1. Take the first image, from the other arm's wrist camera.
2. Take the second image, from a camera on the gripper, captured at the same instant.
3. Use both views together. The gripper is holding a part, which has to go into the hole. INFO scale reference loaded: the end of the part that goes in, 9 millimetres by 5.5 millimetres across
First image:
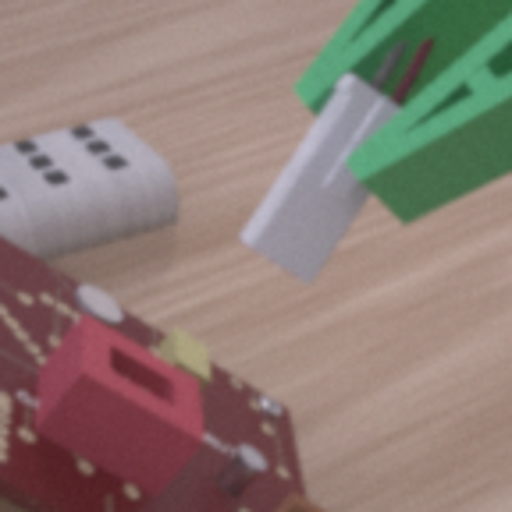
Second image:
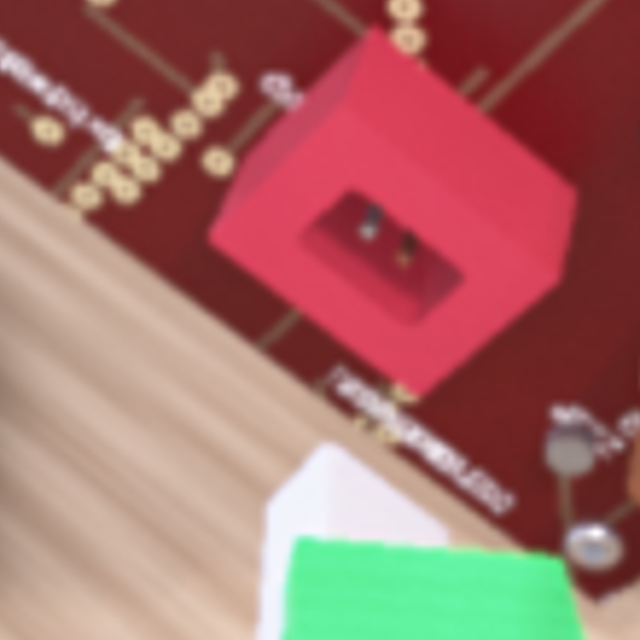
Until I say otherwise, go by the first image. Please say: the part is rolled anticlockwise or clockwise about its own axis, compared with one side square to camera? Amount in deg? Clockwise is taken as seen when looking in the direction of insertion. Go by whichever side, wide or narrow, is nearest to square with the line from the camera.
Anticlockwise, 19°
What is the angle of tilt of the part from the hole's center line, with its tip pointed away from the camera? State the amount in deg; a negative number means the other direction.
-17
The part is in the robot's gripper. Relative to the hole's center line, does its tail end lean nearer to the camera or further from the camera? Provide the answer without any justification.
Further
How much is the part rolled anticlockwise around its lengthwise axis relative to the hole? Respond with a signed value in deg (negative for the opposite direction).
-1
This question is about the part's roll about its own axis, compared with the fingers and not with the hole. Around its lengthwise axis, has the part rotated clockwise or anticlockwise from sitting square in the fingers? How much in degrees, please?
Clockwise, 32°
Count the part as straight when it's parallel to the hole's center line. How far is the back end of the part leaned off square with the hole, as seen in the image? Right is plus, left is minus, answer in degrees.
-6°
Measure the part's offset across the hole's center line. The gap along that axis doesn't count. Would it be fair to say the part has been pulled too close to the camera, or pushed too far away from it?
pushed
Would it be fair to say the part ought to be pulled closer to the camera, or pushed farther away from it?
pulled
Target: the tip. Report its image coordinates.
(274, 262)
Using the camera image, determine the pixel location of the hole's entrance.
(143, 376)
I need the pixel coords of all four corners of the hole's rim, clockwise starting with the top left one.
(109, 344), (174, 381), (176, 408), (110, 370)
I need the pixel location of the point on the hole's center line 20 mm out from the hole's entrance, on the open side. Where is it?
(242, 256)
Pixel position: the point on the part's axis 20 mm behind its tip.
(370, 118)
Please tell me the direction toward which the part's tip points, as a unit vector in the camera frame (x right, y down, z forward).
[-0.55, 0.82, 0.12]
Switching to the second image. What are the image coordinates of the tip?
(359, 518)
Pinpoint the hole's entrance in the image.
(381, 259)
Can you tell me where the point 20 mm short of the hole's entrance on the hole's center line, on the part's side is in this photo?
(314, 464)
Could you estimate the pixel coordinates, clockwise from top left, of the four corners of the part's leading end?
(330, 437), (452, 532), (387, 596), (264, 504)
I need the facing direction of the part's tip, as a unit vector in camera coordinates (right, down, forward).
[-0.02, -0.41, 0.91]
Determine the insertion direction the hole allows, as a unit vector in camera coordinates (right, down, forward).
[0.19, -0.60, 0.78]
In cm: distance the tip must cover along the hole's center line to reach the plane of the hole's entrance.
2.15 cm
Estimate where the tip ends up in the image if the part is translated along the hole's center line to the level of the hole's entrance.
(424, 292)
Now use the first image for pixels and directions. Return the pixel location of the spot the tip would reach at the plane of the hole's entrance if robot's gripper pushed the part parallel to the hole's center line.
(167, 390)
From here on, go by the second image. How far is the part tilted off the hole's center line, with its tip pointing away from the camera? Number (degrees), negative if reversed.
16
